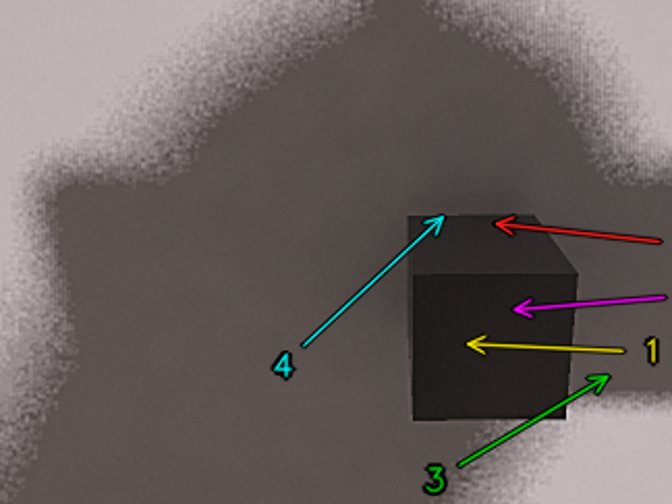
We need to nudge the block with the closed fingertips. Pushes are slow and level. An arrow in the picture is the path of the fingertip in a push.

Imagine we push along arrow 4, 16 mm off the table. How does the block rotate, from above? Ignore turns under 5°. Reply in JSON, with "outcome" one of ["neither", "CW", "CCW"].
{"outcome": "CW"}
